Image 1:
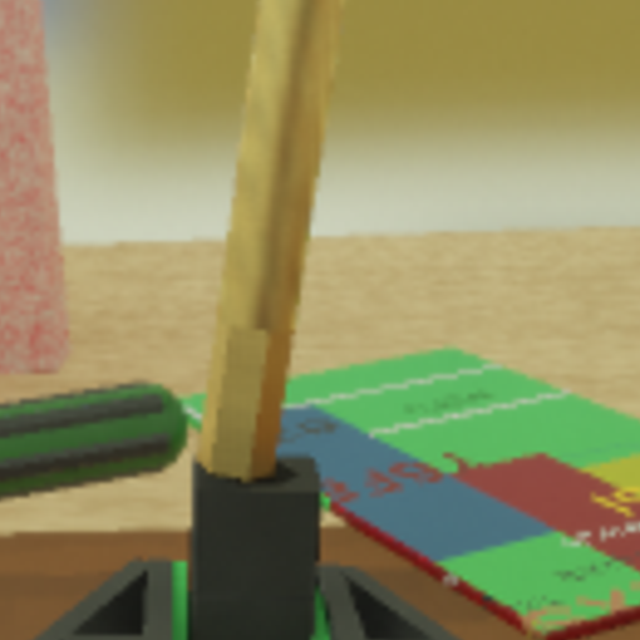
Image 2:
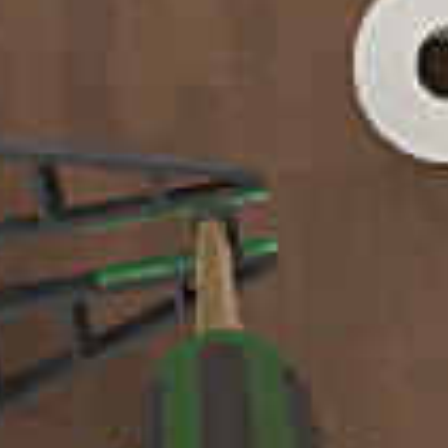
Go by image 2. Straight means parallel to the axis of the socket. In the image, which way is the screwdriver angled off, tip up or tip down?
Tip up
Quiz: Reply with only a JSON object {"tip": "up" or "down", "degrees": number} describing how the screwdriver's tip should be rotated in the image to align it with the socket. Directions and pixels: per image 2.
{"tip": "down", "degrees": 5}
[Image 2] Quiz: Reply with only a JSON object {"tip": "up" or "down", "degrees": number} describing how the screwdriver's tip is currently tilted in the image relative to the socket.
{"tip": "up", "degrees": 5}
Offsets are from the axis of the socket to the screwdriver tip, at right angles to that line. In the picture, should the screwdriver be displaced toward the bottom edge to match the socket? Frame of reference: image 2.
Yes
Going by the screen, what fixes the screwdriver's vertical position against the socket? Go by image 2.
Bring it lower
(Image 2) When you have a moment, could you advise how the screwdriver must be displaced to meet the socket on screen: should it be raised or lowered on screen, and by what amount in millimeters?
Lowered, 1.3 mm
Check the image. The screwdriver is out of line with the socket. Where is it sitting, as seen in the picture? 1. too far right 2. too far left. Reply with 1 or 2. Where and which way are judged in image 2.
2
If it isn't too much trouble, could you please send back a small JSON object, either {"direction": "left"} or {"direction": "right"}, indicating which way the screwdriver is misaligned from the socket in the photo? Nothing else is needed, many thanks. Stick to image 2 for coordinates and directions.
{"direction": "left"}
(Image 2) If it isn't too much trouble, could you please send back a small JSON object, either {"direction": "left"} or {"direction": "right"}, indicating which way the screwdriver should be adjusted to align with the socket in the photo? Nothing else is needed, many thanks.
{"direction": "right"}
